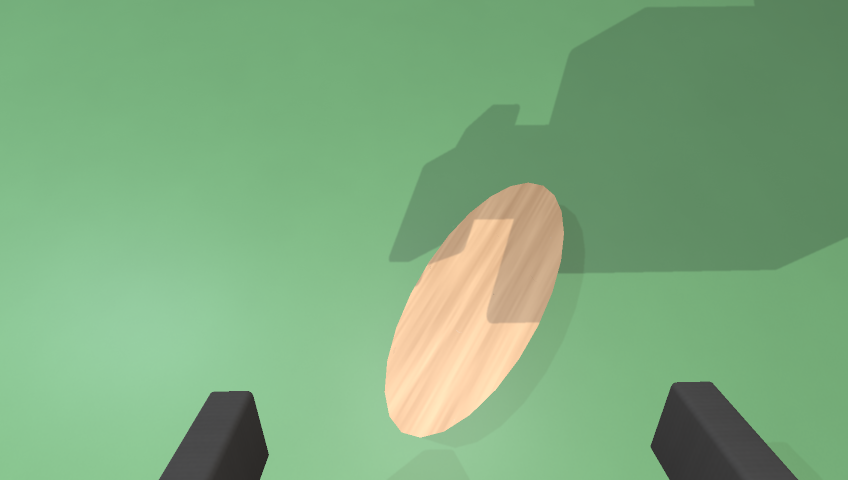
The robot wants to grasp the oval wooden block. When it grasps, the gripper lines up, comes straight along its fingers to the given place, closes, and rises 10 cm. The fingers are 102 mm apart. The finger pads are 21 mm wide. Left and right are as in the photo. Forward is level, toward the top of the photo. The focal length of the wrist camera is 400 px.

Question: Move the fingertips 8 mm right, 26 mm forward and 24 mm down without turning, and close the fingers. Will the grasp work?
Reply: No.
